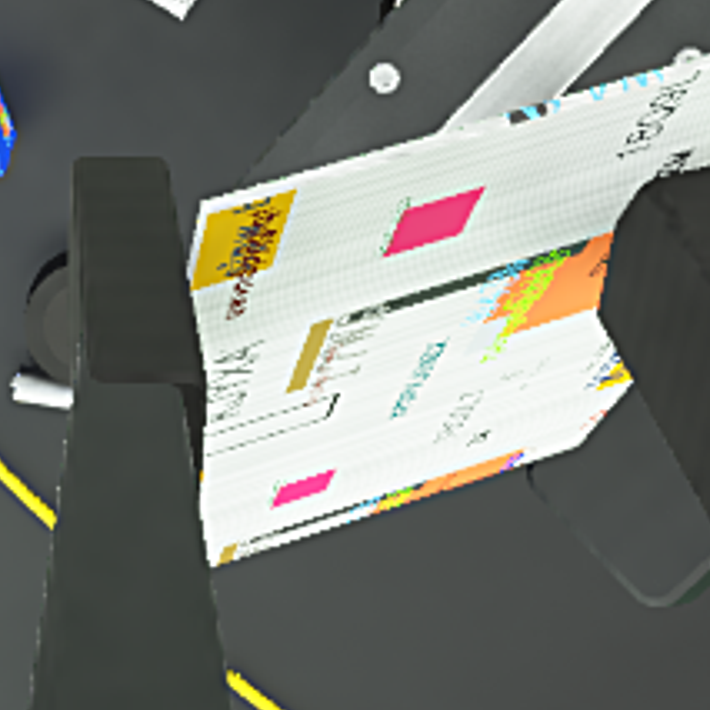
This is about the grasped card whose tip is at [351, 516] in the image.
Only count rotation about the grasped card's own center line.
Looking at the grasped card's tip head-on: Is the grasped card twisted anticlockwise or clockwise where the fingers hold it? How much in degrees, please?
18.0° clockwise

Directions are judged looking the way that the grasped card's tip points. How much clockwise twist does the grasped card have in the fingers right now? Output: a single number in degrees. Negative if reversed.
-18.0

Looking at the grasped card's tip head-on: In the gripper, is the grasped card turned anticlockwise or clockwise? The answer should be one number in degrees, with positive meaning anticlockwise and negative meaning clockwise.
-18.0

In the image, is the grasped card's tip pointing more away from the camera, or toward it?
away
